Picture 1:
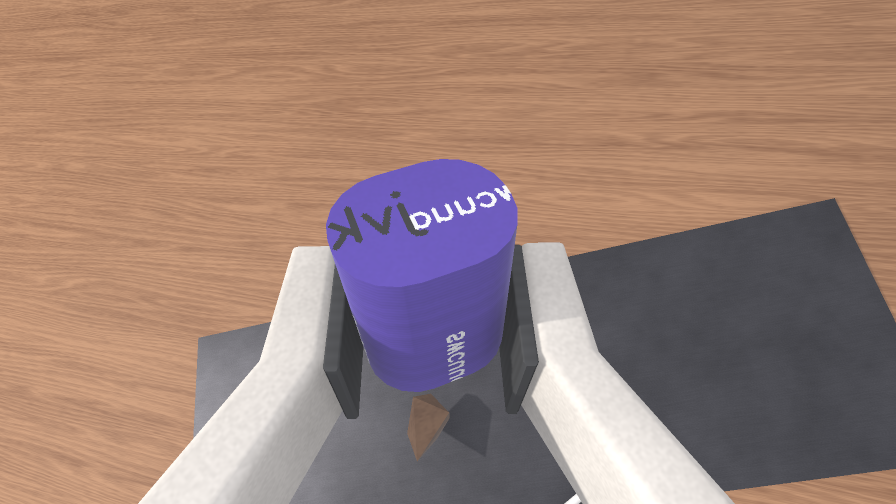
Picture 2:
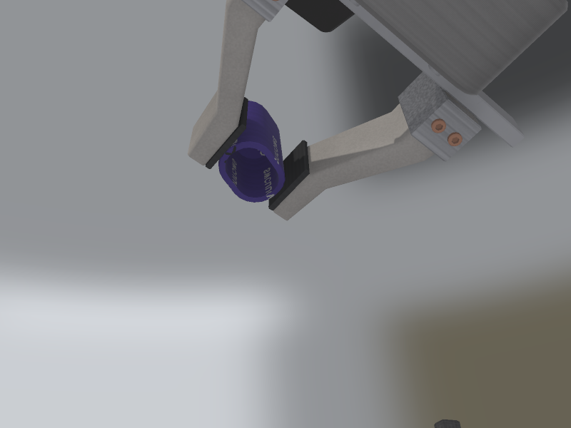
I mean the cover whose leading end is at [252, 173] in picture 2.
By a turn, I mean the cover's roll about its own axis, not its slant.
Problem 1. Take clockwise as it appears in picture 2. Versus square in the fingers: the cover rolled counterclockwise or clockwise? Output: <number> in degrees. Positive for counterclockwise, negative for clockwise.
-20
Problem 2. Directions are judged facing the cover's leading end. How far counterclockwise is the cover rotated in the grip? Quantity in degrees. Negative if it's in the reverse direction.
-20
